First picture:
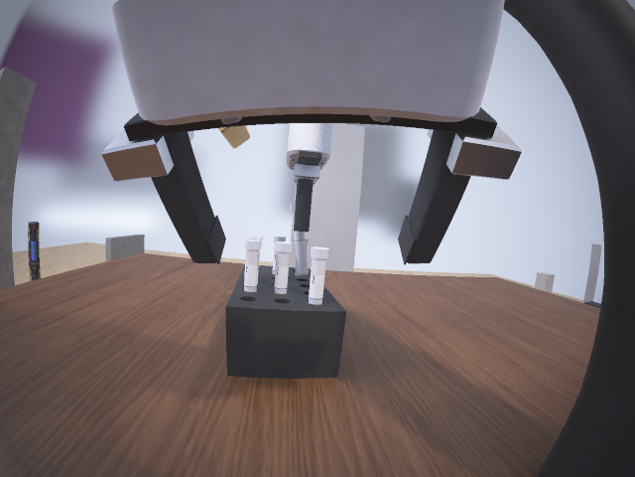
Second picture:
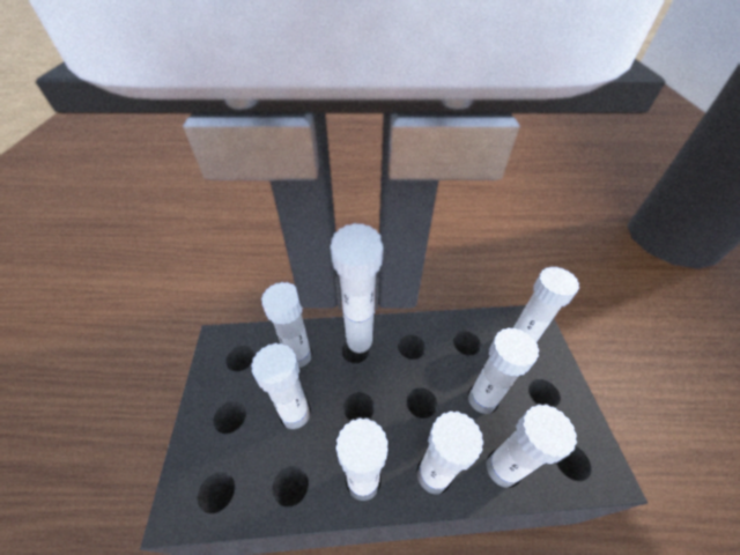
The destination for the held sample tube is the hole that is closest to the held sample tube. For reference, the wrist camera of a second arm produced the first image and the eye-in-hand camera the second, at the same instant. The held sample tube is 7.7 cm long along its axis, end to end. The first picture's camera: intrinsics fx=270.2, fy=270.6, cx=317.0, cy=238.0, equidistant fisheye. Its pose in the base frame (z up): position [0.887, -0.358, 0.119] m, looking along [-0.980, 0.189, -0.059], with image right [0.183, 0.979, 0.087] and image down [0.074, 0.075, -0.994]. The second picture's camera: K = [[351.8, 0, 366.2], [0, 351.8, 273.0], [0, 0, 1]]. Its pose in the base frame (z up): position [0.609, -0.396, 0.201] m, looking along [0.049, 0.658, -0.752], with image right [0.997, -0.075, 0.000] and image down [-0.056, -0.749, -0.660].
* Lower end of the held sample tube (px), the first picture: (303,276)
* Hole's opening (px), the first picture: (302,280)
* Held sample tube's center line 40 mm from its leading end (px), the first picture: (299,238)
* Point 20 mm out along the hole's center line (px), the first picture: (303,261)
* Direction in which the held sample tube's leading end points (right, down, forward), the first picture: [0.10, 0.99, 0.09]
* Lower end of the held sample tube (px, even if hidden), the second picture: (359,343)
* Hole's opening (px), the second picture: (355,350)
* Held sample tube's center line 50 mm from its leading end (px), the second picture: (358,291)
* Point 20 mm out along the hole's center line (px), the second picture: (354,326)
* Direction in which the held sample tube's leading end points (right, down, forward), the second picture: [-0.01, 0.51, 0.86]
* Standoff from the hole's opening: 5 mm
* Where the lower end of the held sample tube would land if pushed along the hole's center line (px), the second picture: (359,349)
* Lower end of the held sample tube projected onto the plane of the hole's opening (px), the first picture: (303,280)
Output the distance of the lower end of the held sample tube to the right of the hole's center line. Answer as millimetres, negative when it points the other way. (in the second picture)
2
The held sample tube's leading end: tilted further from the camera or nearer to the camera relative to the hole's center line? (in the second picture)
Further
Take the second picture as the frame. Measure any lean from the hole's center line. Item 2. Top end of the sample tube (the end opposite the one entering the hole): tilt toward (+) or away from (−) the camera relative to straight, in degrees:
11°
